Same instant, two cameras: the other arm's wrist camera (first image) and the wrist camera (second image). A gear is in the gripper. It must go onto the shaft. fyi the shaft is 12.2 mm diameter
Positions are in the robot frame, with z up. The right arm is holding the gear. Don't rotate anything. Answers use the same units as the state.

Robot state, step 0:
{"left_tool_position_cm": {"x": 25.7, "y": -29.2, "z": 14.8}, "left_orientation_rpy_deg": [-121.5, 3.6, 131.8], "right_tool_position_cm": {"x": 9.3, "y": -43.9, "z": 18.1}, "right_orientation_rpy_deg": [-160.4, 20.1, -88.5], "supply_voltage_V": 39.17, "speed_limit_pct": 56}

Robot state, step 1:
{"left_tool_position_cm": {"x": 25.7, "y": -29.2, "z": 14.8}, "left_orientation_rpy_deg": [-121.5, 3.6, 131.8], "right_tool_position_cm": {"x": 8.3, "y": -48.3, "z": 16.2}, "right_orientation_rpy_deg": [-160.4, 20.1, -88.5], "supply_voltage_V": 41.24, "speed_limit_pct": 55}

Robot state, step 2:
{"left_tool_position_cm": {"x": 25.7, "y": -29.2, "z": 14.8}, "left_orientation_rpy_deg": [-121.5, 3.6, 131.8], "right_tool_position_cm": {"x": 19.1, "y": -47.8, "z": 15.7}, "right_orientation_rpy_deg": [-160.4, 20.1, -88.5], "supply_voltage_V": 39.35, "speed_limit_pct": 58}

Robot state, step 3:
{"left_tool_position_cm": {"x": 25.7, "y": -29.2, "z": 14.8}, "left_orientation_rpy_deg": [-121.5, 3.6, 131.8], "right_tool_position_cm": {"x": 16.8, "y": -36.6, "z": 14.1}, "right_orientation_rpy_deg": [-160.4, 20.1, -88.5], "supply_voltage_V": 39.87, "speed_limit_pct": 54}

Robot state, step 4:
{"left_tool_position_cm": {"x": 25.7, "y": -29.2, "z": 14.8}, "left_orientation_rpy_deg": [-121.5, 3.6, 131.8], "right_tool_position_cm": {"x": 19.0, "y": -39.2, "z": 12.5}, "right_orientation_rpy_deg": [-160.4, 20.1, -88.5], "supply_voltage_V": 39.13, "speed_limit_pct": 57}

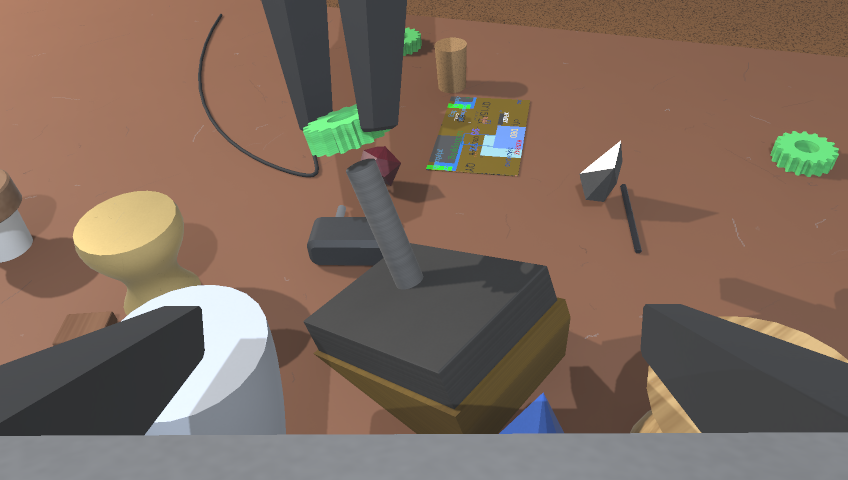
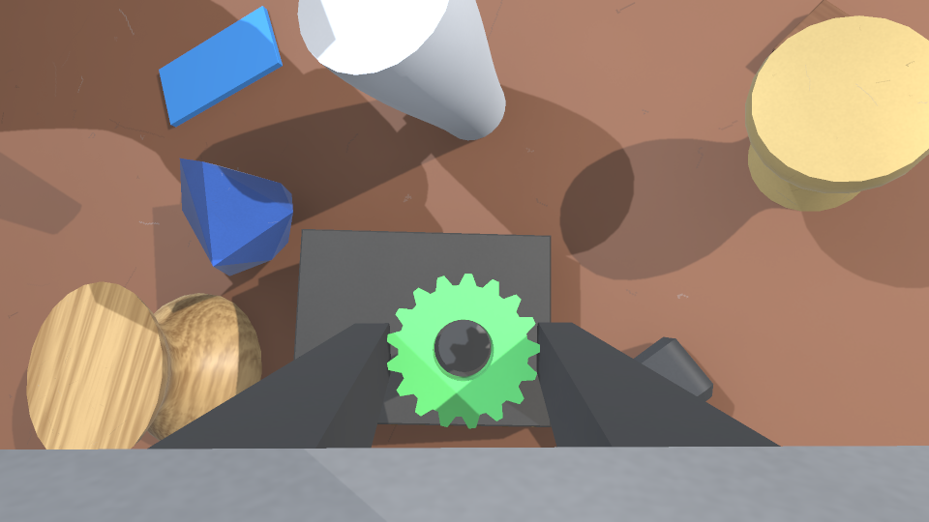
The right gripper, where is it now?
{"x": 19.0, "y": -39.2, "z": 12.5}
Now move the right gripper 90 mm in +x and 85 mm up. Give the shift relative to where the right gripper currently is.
{"x": 9.0, "y": 0.0, "z": 8.5}
